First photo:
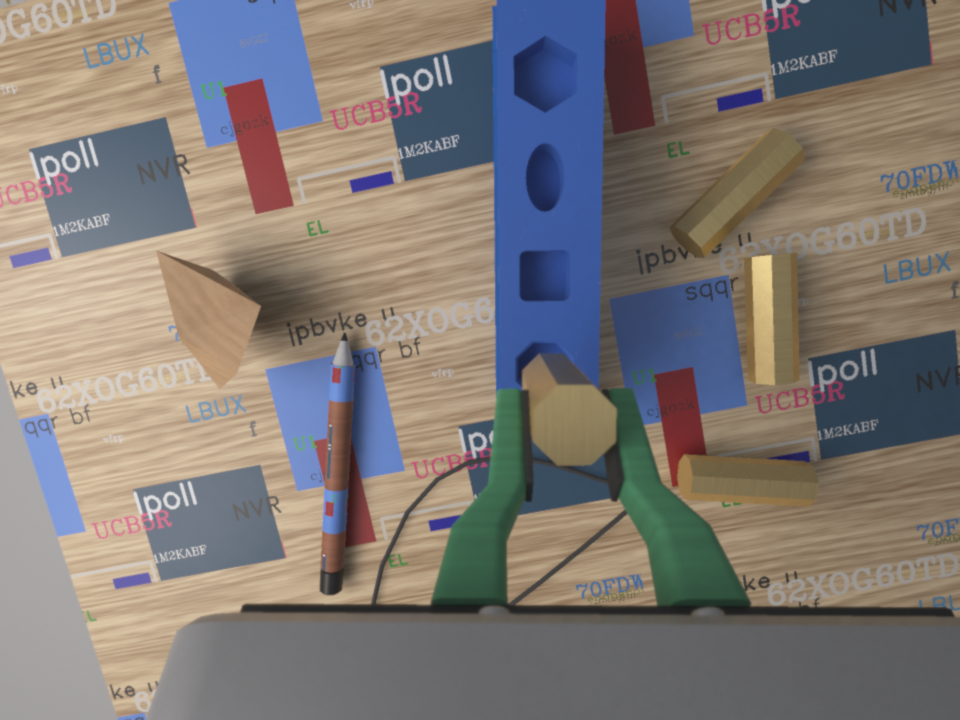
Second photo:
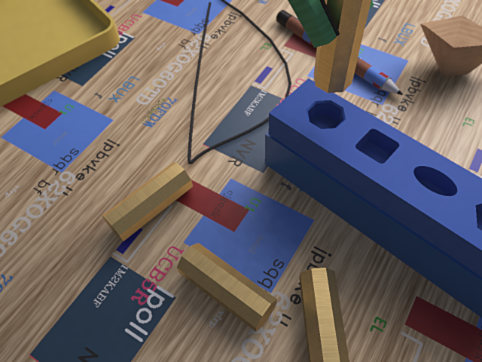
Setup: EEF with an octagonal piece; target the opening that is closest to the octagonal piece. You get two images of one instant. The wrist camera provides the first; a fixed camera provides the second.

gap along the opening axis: 25 mm
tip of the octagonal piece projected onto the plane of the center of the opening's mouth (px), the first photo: (544, 368)
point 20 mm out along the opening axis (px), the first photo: (549, 379)
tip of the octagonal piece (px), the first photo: (551, 382)
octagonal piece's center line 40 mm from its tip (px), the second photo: (345, 6)
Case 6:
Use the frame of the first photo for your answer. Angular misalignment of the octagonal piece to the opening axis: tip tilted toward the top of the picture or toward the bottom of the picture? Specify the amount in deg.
0°
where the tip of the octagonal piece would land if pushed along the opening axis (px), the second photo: (326, 114)
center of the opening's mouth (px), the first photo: (544, 369)
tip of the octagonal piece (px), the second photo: (332, 79)
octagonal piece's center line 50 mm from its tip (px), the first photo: (573, 424)
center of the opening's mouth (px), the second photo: (325, 114)
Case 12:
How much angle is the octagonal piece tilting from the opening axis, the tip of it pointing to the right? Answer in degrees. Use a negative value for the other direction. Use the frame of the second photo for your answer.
0
